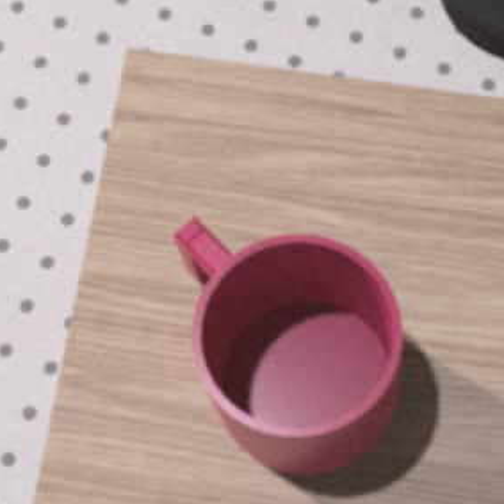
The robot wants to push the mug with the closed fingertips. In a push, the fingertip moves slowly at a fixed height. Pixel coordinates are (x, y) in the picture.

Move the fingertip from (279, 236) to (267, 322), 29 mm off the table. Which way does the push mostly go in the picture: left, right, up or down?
down

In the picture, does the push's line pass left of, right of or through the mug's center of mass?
Left of it

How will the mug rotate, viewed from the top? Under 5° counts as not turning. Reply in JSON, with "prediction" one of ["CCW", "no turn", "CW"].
{"prediction": "CCW"}
